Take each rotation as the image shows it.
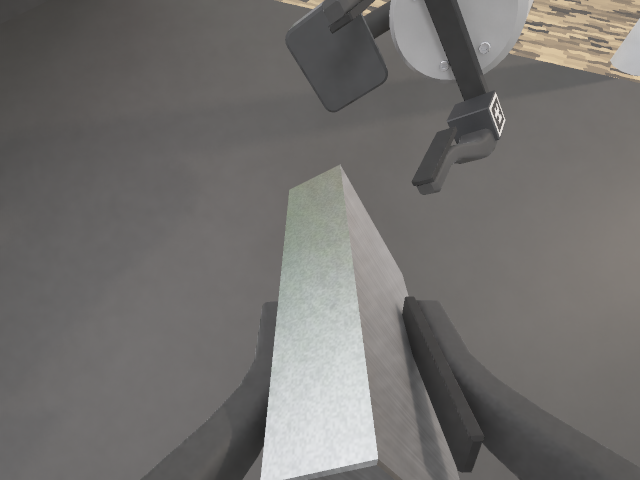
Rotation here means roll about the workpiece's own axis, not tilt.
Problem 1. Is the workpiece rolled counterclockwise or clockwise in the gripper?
Counterclockwise

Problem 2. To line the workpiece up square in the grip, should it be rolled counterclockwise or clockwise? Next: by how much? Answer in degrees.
Clockwise, 31°

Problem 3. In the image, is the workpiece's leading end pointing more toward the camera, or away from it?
Away
